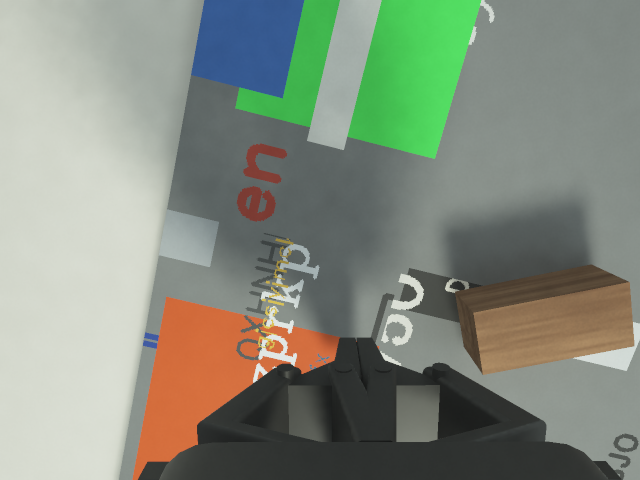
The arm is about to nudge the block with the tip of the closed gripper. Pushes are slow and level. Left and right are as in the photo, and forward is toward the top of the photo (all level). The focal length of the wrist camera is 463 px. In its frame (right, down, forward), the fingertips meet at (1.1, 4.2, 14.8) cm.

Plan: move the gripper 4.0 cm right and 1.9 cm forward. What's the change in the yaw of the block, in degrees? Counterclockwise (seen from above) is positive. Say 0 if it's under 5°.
-12

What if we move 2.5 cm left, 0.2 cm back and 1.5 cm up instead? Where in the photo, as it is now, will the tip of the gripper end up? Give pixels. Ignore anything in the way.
(273, 402)
